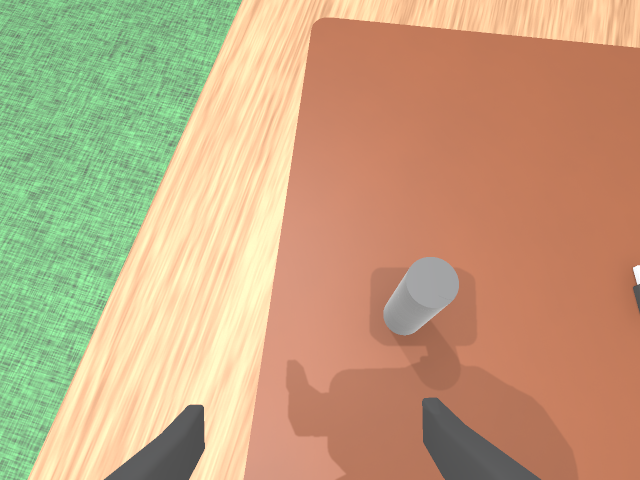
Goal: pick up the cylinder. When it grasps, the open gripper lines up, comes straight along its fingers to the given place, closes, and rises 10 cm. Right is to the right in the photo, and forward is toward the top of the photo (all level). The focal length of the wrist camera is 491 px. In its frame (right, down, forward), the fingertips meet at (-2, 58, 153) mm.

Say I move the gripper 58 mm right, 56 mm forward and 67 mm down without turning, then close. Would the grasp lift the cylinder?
Yes

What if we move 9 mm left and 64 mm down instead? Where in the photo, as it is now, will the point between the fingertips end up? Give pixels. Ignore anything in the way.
(292, 422)

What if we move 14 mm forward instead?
(314, 378)
